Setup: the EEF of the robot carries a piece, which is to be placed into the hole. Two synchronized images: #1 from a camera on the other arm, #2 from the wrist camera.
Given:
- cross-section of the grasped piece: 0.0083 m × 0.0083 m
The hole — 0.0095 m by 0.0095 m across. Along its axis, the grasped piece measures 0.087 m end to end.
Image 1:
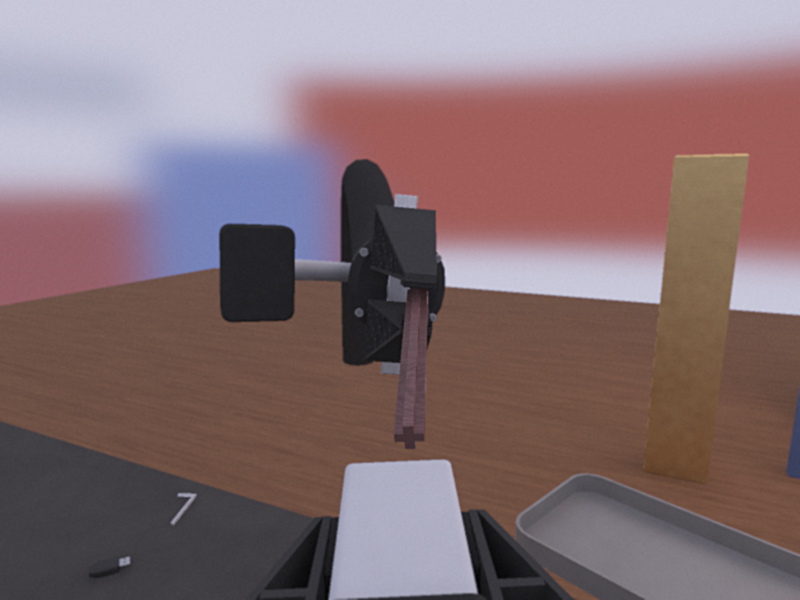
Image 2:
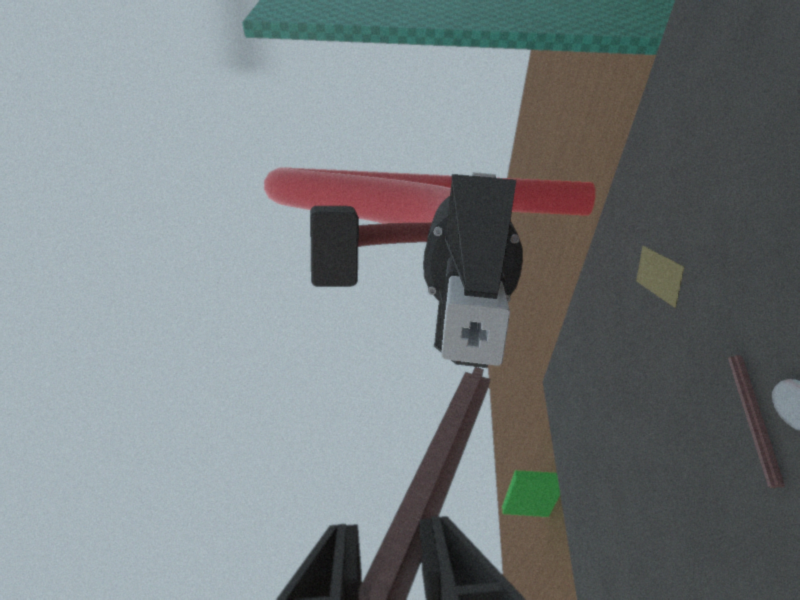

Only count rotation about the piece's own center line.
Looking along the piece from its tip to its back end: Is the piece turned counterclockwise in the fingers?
yes
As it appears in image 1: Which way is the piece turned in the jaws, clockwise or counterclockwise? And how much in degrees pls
9° counterclockwise
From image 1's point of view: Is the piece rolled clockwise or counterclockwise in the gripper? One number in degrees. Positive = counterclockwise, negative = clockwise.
+9
